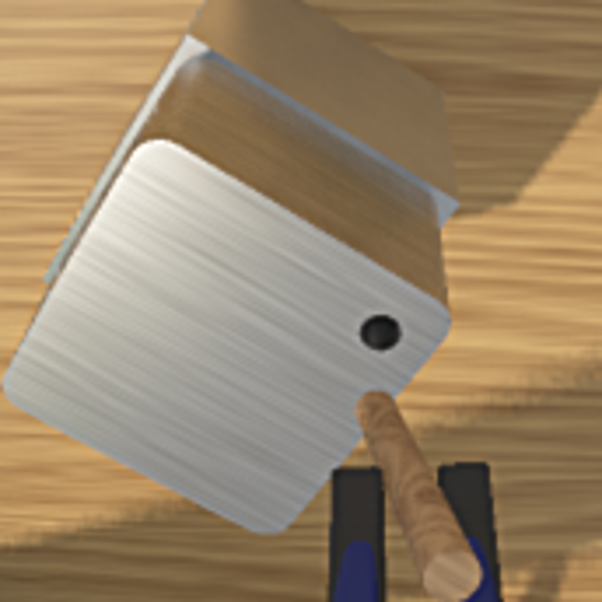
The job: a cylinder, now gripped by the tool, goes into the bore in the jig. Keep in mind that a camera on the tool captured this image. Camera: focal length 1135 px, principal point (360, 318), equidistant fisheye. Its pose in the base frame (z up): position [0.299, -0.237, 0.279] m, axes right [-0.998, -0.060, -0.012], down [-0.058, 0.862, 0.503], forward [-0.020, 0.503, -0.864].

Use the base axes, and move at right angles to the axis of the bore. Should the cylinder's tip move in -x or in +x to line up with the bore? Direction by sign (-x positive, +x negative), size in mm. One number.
1.2
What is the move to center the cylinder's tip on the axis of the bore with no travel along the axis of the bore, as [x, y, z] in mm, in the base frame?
[-1.2, 5.2, 0.0]
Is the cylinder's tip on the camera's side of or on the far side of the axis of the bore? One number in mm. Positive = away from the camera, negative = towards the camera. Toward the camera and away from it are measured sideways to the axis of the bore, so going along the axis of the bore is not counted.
-5.3
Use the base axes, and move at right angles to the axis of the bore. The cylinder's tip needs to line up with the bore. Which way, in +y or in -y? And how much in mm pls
+y, 5.2 mm
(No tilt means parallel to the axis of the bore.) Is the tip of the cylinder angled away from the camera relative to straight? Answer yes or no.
yes
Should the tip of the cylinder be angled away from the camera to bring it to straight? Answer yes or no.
no
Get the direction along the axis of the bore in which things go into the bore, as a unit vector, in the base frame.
[0.00, 0.00, -1.00]
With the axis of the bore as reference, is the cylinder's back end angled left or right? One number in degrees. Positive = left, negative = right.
-8
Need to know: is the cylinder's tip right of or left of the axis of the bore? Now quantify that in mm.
left, 0.8 mm
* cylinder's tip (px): (375, 409)
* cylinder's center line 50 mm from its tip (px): (447, 566)
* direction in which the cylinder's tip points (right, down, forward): [-0.13, -0.24, 0.96]
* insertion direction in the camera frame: [0.01, -0.50, 0.86]
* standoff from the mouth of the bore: 30.0 mm
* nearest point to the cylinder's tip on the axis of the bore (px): (381, 439)
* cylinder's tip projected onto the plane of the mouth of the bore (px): (375, 305)
